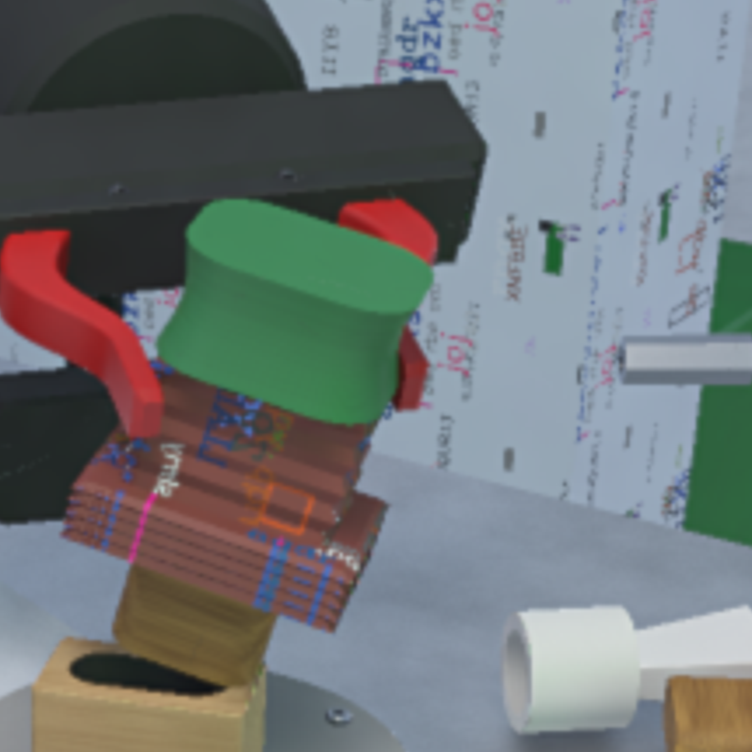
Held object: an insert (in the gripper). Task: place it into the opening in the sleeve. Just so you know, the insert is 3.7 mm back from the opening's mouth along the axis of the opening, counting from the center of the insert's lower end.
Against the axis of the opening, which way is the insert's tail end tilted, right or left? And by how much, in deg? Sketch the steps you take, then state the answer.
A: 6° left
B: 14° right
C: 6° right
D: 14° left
Tip at (182, 655)
50 mm back along its center line: (253, 435)
If it were straight, that would be at (189, 421)
The difference has a component of 63.6 px right
At about 5.36 px/mm, that's 63.6 / 5.36 = 11.9 mm
Its tail end leans asin(11.9 / 50) = 14° that way, so its tip points left
Answer: B
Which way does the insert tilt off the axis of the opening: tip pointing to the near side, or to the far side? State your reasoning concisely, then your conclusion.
If it were straight, the insert would be seen about 63° from end-on
It's seen about 60° from end-on
Its tail end leans 63 - 60 = 3° to the near side, so its tip points to the far side
Answer: Far side
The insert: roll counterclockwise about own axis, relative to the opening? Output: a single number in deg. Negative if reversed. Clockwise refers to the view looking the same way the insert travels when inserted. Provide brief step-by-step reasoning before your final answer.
Across its tip, its midline runs from (115, 631) to (251, 680)
Matched to the opening, that would run from (114, 631) to (251, 680)
So it's rolled about 1° clockwise
Answer: -1
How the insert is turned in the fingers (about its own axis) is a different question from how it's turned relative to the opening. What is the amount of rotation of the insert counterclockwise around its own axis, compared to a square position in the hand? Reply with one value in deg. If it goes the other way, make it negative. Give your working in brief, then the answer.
Across its tip, its midline runs from (115, 631) to (251, 680)
Square in the fingers, that would run from (114, 651) to (249, 659)
So it's rolled about 32° clockwise
Answer: -32
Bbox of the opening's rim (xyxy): [68, 652, 232, 697]
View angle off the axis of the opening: 62°
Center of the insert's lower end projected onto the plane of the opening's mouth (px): (182, 672)
